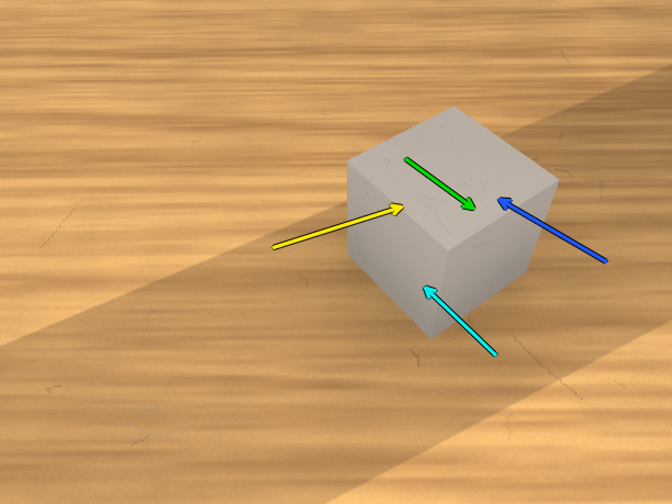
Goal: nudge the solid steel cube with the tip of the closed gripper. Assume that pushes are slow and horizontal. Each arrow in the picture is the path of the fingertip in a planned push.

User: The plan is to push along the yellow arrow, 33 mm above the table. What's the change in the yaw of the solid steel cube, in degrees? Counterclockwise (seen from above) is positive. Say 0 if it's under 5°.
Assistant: 0
